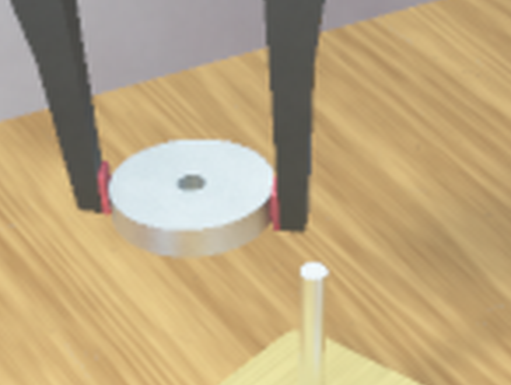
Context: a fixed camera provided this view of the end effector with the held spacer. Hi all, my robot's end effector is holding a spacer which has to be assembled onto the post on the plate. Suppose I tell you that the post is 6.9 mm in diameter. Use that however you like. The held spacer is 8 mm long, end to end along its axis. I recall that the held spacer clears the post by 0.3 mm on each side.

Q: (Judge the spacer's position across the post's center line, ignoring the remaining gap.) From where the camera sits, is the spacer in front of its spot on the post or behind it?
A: behind
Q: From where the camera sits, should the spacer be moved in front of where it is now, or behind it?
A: in front
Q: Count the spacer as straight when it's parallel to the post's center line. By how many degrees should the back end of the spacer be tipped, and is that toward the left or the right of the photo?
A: 3.2°, toward the right.
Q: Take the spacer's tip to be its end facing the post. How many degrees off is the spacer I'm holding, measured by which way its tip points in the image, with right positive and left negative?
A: 3.2°
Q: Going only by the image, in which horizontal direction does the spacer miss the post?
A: Leftward
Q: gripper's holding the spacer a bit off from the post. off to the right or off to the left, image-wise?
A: to the left
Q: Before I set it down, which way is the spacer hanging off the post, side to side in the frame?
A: Left
